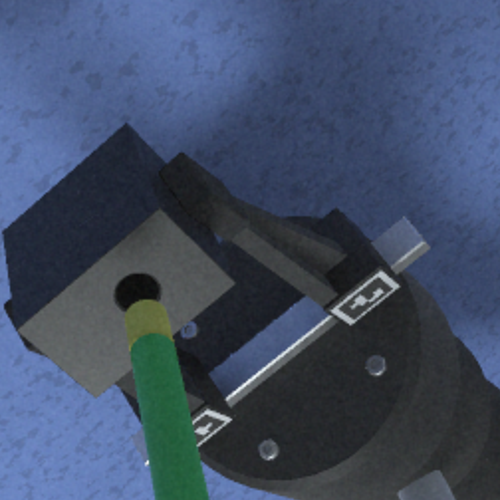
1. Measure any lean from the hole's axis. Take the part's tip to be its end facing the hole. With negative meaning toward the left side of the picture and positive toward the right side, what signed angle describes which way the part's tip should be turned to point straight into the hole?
-3°

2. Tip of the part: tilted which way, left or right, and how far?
3° to the right

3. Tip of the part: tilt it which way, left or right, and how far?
3° to the left

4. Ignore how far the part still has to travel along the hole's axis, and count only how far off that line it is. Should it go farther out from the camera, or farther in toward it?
Farther out from the camera, 2 mm.
